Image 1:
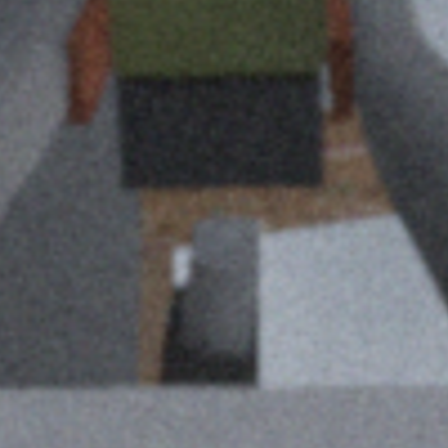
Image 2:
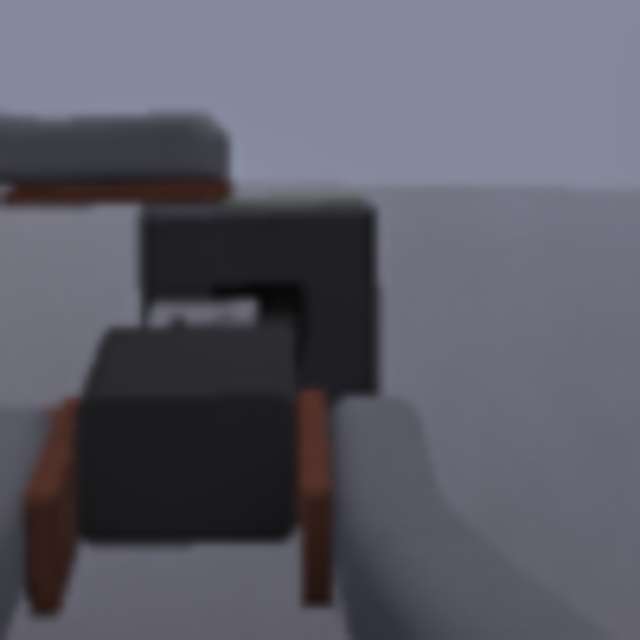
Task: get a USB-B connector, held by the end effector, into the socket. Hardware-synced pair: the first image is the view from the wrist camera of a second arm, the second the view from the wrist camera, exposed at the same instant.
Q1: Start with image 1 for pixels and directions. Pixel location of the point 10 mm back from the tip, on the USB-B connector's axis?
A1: [217, 314]
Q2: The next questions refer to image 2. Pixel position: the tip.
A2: [205, 347]
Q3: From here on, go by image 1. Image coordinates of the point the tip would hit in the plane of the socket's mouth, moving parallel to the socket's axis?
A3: [224, 154]
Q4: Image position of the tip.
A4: [226, 240]
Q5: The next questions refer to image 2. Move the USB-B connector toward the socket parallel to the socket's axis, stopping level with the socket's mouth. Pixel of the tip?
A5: [205, 329]
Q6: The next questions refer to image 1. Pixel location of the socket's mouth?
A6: [226, 124]
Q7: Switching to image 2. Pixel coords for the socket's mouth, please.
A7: [260, 327]
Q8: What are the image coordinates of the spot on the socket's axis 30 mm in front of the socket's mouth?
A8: [273, 379]
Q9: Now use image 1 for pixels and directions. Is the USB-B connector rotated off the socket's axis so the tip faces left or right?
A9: right
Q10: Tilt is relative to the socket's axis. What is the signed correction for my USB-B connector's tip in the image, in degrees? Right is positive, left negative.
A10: -7°
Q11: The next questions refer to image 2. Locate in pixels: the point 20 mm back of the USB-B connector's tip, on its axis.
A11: [194, 419]
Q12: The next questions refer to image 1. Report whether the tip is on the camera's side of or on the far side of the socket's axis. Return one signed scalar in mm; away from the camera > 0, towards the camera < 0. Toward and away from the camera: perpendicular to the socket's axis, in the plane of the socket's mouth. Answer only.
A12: -4.7
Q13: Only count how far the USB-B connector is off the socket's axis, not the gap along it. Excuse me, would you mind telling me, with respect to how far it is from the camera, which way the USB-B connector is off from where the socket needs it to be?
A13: Too near the camera
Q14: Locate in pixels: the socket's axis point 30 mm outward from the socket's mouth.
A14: [231, 336]
